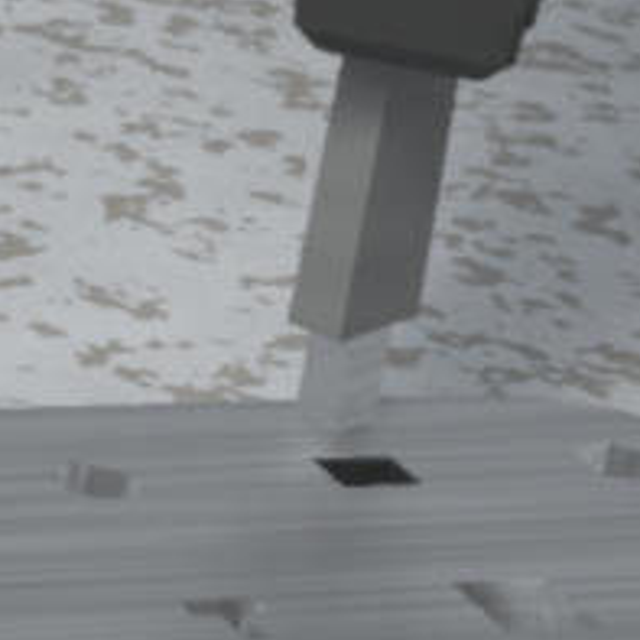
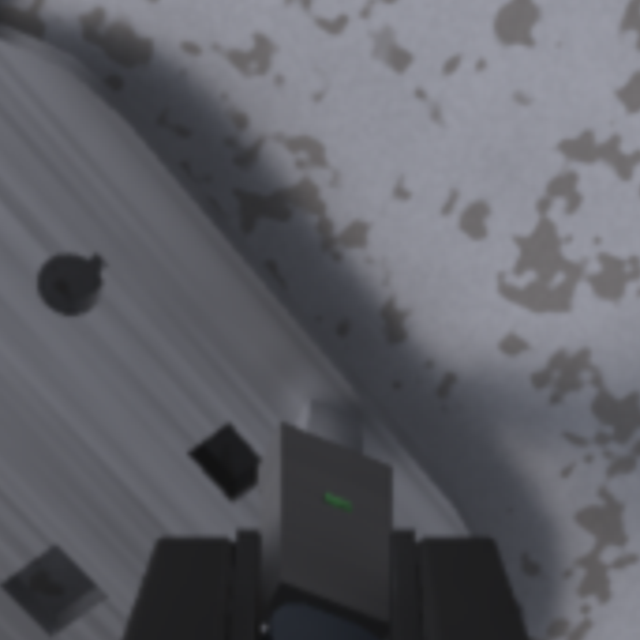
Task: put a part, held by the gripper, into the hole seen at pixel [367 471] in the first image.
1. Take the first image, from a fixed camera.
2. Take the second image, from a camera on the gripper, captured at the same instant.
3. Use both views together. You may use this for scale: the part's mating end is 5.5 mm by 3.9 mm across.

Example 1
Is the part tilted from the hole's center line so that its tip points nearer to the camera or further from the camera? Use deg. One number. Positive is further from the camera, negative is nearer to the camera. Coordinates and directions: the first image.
0.0

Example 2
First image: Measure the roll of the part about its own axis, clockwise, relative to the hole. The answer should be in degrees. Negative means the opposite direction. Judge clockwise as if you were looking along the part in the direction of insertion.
-27.5

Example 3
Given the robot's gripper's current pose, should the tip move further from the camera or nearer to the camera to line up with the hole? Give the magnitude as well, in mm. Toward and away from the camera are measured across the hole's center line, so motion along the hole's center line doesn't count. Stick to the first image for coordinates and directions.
nearer, 9.4 mm

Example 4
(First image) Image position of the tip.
x=334, y=418

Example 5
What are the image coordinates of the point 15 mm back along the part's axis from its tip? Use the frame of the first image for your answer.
x=368, y=238

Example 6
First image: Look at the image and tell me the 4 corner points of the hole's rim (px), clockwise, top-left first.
x=316, y=460, x=387, y=457, x=418, y=482, x=345, y=485

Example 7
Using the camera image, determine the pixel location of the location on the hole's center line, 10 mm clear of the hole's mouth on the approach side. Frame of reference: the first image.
x=391, y=348

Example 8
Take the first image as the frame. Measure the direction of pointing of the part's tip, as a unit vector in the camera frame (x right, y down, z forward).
[-0.11, 0.93, 0.35]

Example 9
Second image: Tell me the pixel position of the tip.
x=326, y=425

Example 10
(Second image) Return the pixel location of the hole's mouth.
x=230, y=463

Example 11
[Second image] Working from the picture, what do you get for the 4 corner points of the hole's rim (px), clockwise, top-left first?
x=190, y=453, x=228, y=426, x=270, y=472, x=232, y=499

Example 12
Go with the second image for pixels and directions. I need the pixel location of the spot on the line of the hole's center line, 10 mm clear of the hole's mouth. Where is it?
x=226, y=513

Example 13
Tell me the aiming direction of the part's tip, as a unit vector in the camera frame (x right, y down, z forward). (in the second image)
[0.00, -0.52, 0.85]

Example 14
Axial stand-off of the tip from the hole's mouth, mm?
0.2 mm

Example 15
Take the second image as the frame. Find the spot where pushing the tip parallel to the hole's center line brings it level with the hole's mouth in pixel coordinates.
x=326, y=424

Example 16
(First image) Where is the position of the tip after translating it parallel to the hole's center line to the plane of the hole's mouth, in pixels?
x=333, y=419

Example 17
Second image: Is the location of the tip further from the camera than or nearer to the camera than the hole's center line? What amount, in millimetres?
nearer, 4.5 mm

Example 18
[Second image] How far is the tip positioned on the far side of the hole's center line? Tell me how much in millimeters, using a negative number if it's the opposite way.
-4.5

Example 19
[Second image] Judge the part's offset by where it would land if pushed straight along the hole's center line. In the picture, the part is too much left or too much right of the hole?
Too much right

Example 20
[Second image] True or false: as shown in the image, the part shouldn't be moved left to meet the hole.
False
